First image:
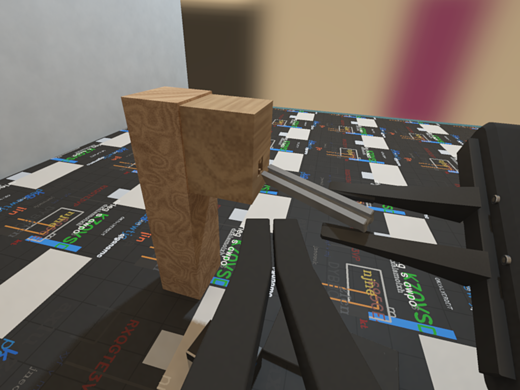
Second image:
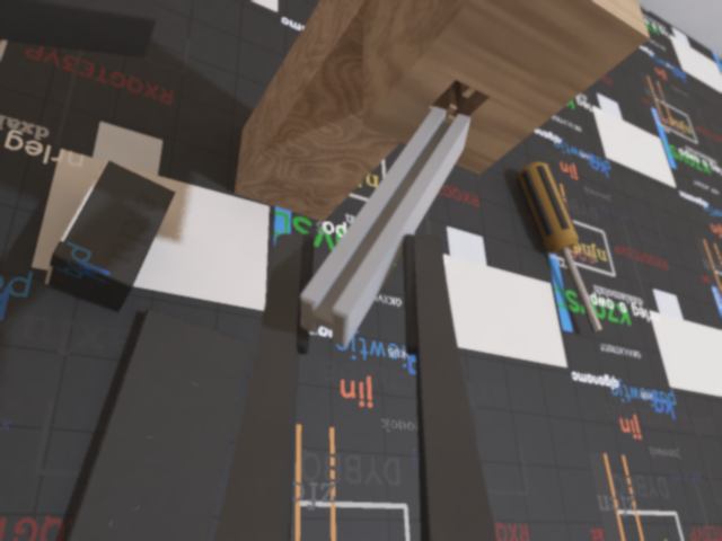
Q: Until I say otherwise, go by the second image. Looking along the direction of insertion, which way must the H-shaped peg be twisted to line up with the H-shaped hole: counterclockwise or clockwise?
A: clockwise
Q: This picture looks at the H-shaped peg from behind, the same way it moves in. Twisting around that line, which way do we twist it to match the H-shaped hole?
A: Clockwise.
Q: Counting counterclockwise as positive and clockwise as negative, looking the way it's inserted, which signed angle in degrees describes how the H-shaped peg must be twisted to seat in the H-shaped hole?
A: -30.2°
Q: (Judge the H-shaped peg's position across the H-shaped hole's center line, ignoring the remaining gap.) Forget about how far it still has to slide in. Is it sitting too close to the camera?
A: No
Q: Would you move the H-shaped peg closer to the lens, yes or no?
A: Yes
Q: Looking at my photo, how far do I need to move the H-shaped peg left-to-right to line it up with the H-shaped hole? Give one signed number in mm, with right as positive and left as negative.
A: +3.3 mm
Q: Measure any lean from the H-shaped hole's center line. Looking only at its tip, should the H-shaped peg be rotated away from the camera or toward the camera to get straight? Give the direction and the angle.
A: Toward the camera, 19.6°
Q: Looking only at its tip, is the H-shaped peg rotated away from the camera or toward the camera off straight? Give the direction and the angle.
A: Away from the camera, 19.6°
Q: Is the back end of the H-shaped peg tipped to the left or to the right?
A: left
